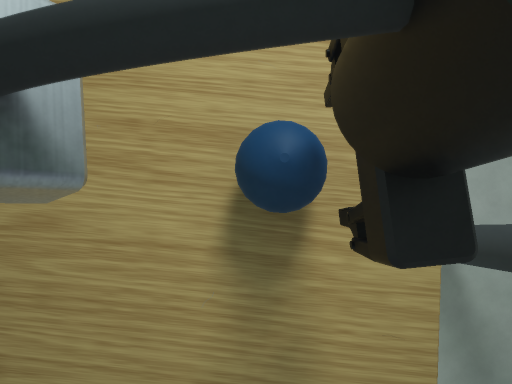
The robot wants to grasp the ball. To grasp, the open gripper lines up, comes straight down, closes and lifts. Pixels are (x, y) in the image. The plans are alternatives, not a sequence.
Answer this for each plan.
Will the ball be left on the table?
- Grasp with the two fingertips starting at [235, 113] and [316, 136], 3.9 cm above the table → Yes.
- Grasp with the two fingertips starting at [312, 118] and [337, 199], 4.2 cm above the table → Yes.
